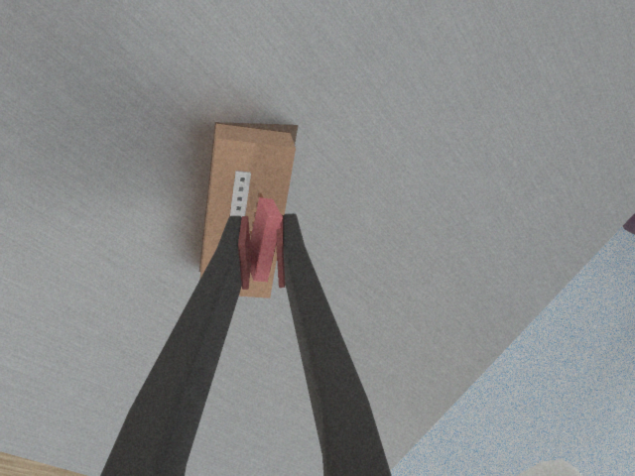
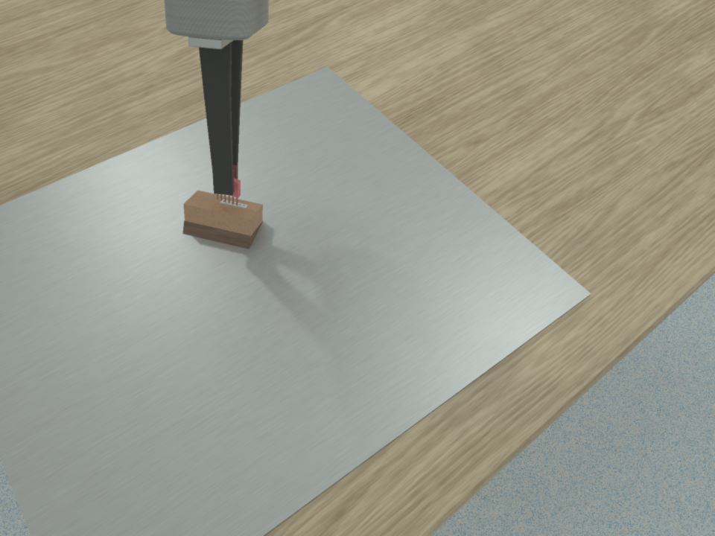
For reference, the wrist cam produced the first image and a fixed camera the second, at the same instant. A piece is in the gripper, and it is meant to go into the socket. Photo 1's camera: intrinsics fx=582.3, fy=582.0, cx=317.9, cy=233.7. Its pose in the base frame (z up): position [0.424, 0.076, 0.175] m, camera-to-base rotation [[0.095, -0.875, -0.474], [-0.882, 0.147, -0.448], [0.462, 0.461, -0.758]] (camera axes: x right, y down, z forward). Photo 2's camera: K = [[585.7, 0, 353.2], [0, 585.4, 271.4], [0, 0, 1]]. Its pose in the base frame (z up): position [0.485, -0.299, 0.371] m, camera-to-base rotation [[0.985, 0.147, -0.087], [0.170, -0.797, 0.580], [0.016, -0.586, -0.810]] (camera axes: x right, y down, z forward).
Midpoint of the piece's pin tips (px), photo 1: (254, 218)
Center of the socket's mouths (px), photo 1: (239, 204)
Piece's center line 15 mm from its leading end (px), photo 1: (262, 237)
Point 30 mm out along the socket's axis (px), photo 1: (243, 246)
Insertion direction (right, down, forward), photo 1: [-0.16, -0.46, 0.88]
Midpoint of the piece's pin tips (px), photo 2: (227, 202)
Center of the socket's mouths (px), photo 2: (234, 203)
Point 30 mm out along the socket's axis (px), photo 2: (233, 170)
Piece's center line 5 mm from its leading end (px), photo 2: (227, 197)
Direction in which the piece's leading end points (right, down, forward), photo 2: [-0.12, 0.73, 0.67]
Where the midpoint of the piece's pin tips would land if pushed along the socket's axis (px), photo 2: (227, 205)
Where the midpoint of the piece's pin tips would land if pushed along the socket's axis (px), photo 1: (253, 214)
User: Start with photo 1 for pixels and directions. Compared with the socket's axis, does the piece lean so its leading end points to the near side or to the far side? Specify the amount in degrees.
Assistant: Far side, 1 deg
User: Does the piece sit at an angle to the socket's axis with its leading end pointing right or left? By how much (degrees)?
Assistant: Left, 6 deg
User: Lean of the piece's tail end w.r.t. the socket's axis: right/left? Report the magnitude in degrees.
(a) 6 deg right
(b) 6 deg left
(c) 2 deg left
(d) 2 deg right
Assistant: a
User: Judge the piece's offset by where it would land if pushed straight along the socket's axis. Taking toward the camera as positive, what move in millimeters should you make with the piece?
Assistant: 4.5 mm
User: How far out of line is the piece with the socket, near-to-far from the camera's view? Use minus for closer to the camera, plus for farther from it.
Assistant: +4.5 mm
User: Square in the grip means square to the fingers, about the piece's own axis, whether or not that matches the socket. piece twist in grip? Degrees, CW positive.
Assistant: +15°
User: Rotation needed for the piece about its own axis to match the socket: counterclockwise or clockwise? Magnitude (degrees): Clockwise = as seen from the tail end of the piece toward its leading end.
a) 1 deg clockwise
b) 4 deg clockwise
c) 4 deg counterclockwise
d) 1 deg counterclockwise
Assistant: c
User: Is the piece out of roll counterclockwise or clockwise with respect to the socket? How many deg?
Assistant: Clockwise, 4 deg
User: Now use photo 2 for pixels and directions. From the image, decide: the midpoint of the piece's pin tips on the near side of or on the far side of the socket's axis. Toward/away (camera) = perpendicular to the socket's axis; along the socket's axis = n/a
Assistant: Near side
